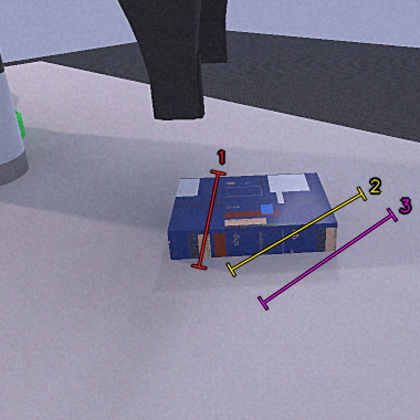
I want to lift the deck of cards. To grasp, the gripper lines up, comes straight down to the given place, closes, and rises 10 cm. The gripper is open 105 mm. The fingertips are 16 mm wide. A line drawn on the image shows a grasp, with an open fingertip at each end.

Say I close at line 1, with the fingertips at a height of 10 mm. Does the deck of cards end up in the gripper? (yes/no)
yes
